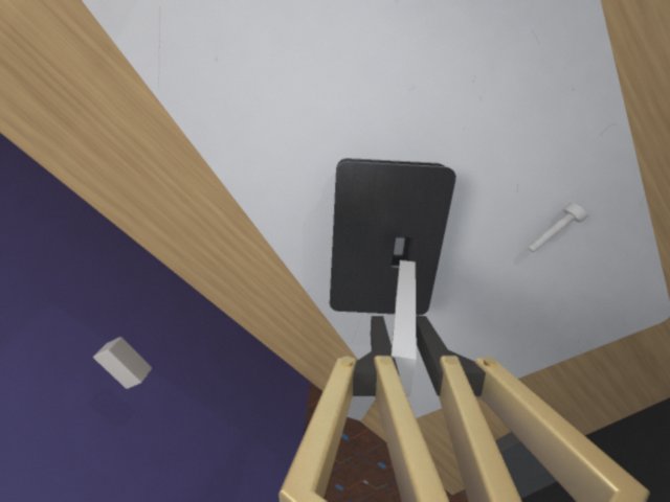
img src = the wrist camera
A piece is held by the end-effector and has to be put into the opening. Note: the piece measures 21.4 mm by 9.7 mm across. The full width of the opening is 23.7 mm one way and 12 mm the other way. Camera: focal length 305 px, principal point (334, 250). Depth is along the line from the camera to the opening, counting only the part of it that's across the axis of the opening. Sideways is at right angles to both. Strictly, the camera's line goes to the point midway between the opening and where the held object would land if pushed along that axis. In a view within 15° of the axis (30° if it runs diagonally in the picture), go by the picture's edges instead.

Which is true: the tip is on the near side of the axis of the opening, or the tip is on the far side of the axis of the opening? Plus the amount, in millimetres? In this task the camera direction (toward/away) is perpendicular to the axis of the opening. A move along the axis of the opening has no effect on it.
Far side, 0.2 mm
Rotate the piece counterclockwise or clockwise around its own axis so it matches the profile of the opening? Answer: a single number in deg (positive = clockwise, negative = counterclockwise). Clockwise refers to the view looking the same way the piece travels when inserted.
3
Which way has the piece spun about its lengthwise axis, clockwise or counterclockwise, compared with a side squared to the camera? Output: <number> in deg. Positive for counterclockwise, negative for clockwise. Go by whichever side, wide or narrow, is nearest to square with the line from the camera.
-3
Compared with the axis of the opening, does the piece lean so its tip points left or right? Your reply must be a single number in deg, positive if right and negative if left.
11
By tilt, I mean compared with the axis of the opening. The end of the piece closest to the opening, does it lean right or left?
It leans right.
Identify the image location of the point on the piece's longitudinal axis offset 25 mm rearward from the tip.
(405, 295)
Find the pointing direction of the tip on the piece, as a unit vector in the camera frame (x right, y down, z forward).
[0.23, -0.41, 0.88]
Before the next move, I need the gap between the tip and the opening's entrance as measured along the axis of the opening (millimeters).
33.4 mm
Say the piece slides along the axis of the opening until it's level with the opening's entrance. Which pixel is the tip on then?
(397, 254)
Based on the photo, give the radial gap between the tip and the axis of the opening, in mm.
3.6 mm
